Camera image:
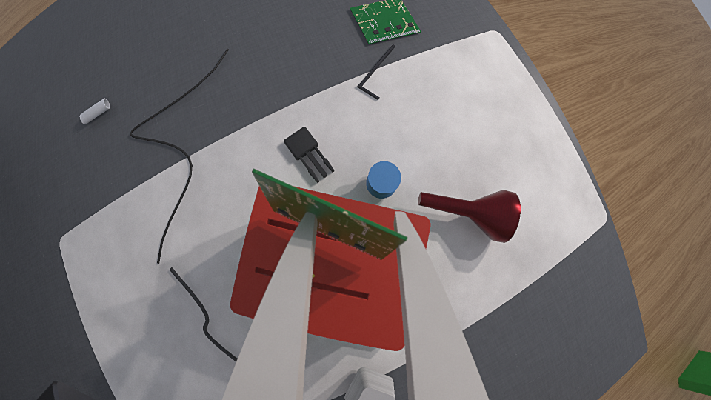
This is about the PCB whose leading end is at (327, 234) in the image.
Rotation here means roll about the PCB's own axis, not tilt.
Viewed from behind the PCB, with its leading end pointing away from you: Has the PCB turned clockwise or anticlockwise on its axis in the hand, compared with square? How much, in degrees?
Clockwise, 23°
